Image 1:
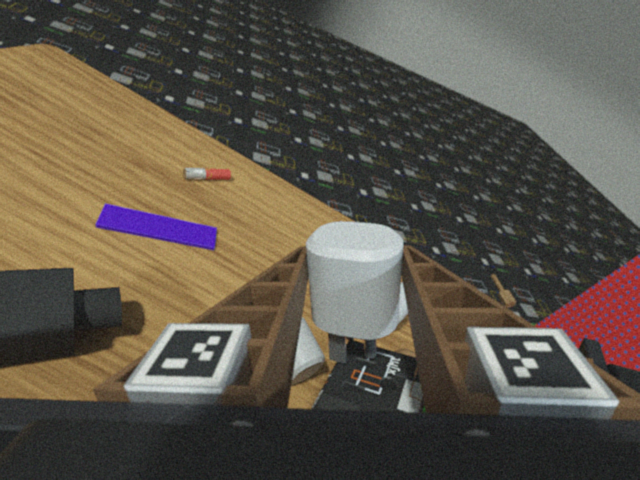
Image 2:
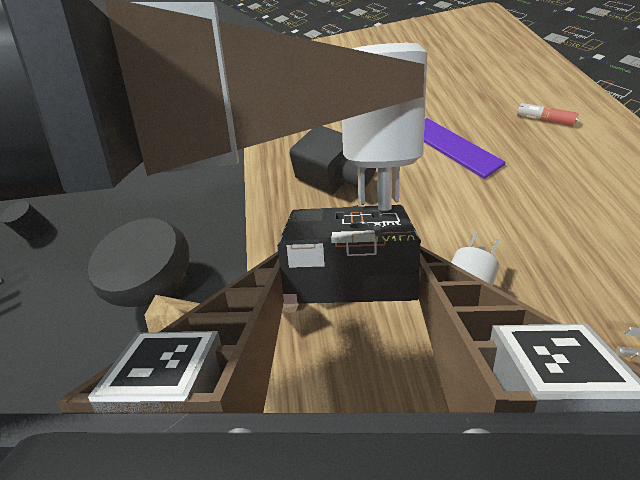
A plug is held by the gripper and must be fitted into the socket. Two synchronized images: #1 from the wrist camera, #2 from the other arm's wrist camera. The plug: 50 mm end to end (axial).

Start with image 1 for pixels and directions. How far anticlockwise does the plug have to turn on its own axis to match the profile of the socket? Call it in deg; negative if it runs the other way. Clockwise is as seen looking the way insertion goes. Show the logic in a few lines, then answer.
Across its tip, its midline runs from (334, 348) to (375, 356)
Matched to the socket, that would run from (335, 346) to (375, 357)
So it's rolled about 6° anticlockwise
Final answer: -6

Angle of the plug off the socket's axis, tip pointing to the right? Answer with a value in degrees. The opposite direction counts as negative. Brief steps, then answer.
Tip at (355, 352)
50 mm back along its center line: (354, 235)
If it were straight, that would be at (355, 236)
The difference has a component of 2.0 px to the left
At about 3.06 px/mm, that's 2.0 / 3.06 = 0.7 mm
Its tail end leans asin(0.7 / 50) = 1° that way, so its tip points to the right
Final answer: +1

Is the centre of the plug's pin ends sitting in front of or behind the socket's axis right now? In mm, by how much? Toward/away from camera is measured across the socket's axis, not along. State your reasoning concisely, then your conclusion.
Image 1: tip at (355, 352), socket at (372, 378)
Image 2: tip at (381, 205), socket at (358, 219)
Let g be the gap along the axis, d the offset away from image 1's camera, and s the offset to the right in image 1
s ≈ -6.6 mm
In image 1 it looks 9.1 mm out along the axis: 0.68 g + 0.73 d + 0.03 s = 9.1
In image 2 it looks 8.4 mm across the axis (right is positive): 0.94 d + 0.33 s = 8.4
Solving: g = 1.6 mm, d = 11.3 mm
Final answer: behind, 11.3 mm

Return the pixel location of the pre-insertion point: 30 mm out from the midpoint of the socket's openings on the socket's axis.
(374, 311)

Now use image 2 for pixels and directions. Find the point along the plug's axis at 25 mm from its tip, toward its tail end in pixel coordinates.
(381, 134)

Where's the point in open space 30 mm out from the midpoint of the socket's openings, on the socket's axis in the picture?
(355, 127)

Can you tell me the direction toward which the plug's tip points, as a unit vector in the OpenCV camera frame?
[0.06, 0.93, 0.37]

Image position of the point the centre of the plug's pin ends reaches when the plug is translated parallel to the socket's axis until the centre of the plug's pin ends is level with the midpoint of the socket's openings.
(381, 209)

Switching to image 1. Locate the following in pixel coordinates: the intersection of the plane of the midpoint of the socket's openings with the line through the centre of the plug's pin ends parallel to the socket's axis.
(355, 354)
